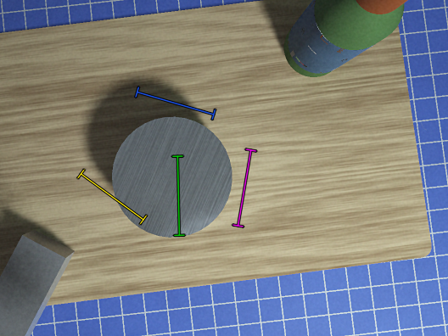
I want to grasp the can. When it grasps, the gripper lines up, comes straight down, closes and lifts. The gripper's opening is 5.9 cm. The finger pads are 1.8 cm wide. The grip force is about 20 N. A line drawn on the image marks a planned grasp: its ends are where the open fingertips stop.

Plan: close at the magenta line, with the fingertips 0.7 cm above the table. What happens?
A finger catches its edge, and pushes it aside.
